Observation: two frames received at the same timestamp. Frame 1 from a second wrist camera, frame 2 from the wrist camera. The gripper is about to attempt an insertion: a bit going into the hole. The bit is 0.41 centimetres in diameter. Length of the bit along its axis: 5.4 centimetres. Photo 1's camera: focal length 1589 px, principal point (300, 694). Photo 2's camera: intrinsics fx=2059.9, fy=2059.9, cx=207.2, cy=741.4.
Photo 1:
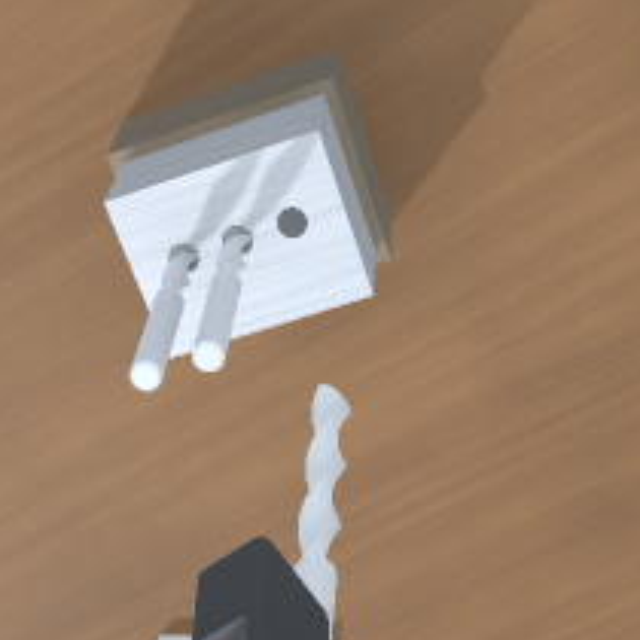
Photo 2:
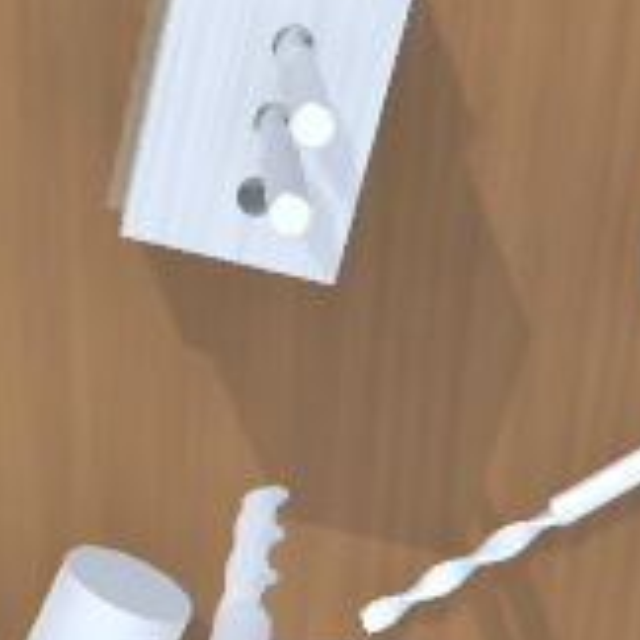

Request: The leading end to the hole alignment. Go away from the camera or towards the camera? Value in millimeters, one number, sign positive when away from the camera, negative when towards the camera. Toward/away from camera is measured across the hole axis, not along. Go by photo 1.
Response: 5
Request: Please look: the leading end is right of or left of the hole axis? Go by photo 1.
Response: right
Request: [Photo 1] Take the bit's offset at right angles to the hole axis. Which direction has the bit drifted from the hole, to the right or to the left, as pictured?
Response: It has drifted to the right.
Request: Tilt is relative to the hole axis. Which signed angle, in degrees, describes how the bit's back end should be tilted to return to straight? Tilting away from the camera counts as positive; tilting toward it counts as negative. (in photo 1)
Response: -6.6°
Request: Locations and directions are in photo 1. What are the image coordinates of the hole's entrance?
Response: (292, 222)
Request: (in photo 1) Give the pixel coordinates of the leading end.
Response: (333, 397)
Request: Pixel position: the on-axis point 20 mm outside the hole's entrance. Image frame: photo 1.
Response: (282, 274)
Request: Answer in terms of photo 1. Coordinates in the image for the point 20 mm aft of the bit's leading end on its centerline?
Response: (321, 508)
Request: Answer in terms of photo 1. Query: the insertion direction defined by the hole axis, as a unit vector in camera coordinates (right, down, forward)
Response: [0.06, -0.58, 0.81]
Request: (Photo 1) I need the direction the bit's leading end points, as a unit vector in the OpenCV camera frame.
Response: [0.07, -0.67, 0.74]
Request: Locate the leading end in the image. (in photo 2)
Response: (265, 497)
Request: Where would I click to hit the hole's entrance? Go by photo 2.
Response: (256, 196)
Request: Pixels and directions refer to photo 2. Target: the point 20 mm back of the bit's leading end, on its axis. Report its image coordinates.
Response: (251, 577)
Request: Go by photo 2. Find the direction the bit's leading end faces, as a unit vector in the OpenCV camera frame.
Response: [0.08, -0.41, 0.91]
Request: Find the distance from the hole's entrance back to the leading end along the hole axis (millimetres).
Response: 66
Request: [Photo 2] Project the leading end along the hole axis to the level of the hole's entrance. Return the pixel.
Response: (247, 279)
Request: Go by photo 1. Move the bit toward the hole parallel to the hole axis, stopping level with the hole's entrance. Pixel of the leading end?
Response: (351, 193)
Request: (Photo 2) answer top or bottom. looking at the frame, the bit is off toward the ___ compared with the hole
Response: bottom
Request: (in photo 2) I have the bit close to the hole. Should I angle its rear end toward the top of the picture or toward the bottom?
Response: Bottom
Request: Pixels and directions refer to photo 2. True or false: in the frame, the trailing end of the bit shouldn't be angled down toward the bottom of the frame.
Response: False
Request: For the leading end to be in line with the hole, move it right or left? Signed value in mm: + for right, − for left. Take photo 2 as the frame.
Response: 1
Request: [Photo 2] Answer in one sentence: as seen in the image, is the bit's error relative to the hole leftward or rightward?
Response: Its error is leftward.
